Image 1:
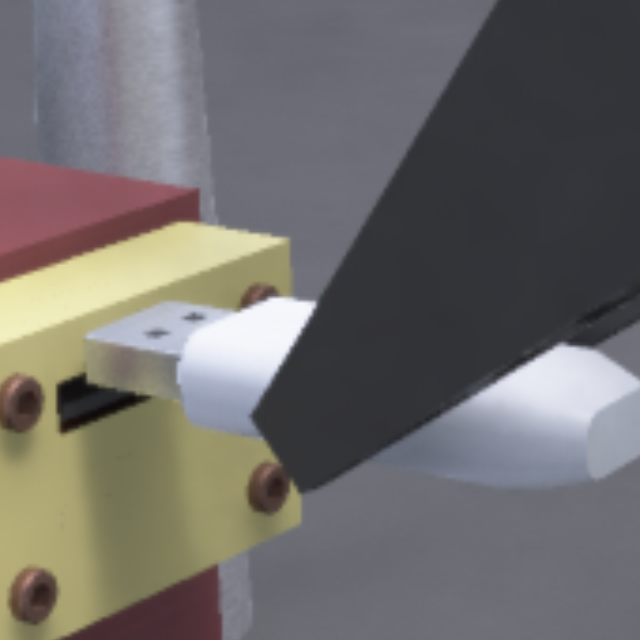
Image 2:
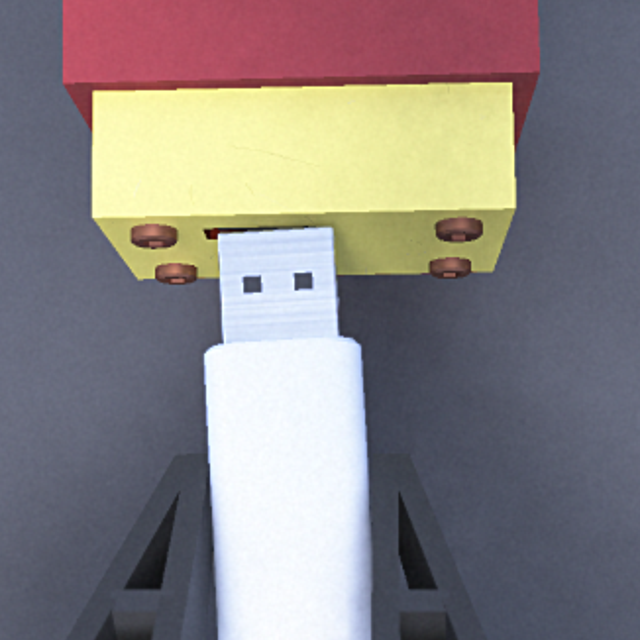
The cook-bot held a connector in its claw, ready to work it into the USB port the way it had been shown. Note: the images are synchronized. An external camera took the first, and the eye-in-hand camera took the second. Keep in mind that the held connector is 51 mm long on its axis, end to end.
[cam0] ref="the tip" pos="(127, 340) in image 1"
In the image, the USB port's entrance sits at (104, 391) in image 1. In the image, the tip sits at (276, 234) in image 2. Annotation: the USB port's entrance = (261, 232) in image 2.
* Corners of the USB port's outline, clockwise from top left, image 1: (55, 383), (149, 347), (152, 398), (58, 436)
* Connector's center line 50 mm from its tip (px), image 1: (615, 430)
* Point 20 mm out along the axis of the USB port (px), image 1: (279, 430)
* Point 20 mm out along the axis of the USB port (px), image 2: (263, 416)
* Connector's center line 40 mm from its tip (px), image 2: (297, 617)
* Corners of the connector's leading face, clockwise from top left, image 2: (217, 232), (332, 224), (334, 235), (222, 243)
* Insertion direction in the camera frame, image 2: [-0.02, -0.99, 0.11]
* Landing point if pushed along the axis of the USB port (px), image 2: (276, 221)
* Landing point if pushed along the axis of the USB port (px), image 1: (116, 338)

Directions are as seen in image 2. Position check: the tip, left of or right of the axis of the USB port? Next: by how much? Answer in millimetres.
Right, 1.6 mm

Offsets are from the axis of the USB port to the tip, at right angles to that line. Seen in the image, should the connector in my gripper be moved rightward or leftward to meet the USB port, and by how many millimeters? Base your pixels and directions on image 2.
Leftward, 1.6 mm

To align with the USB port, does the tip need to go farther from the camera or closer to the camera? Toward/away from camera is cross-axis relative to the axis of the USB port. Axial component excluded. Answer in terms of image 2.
Farther

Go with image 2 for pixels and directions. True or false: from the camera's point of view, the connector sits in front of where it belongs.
True

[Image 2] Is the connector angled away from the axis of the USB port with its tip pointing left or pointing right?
Left

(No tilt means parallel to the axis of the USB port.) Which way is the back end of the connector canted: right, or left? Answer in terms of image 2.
It's canted right.
